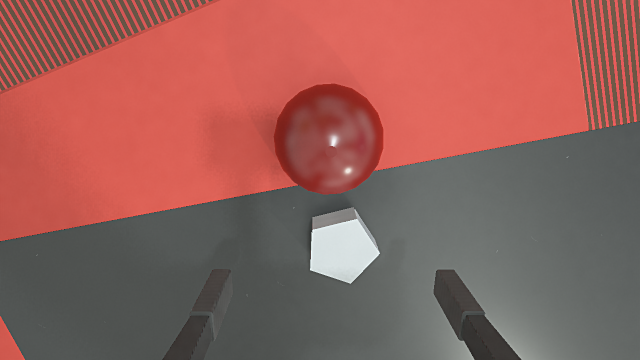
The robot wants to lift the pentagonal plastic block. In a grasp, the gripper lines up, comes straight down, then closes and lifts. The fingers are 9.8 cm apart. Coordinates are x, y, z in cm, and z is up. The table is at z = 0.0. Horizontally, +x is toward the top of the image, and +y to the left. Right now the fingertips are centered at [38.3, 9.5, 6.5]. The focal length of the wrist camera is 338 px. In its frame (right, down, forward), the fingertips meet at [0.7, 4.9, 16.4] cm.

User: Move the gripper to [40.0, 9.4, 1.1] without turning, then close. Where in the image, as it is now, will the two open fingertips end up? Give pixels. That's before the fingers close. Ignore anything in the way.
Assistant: [253, 207] and [410, 208]

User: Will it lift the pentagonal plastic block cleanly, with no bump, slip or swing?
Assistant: No.

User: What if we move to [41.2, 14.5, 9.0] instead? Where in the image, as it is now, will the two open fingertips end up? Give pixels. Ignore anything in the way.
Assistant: [82, 253] and [335, 254]

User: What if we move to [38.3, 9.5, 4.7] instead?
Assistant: [240, 261] and [422, 261]
